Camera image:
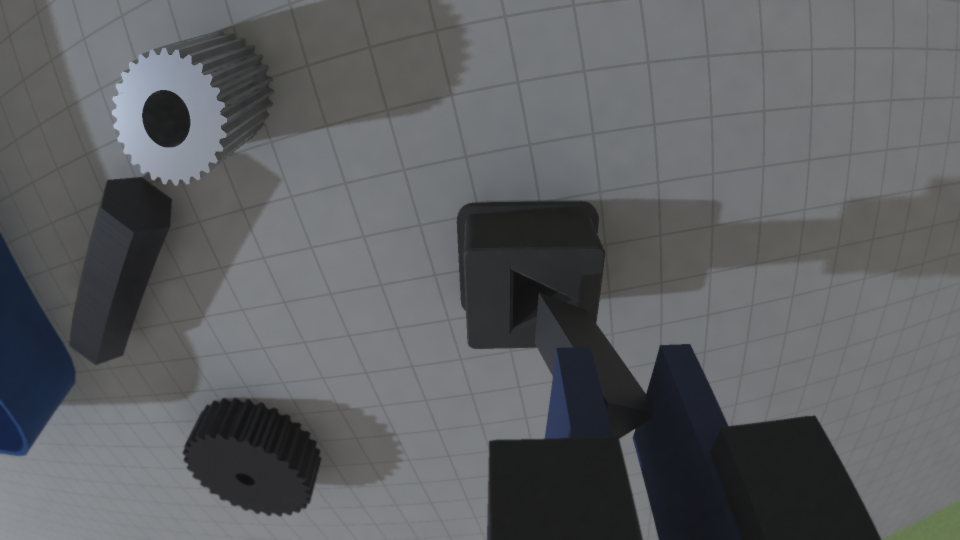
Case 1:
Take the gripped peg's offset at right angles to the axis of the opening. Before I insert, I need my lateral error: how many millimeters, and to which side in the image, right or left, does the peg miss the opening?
3.7 mm, right
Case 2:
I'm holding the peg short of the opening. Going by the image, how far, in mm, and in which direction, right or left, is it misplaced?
3.7 mm, right
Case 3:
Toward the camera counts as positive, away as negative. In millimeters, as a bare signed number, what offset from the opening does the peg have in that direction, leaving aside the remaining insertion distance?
-1.5
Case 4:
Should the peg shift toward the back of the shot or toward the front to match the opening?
Toward the front
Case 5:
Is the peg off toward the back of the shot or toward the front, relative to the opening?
Toward the back
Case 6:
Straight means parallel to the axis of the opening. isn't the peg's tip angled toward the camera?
yes
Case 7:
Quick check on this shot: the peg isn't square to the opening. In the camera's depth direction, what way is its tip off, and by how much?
Toward the camera, 3°
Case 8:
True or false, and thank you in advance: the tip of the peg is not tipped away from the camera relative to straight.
True
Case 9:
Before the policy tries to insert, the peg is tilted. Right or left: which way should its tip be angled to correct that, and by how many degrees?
Right, 14 degrees
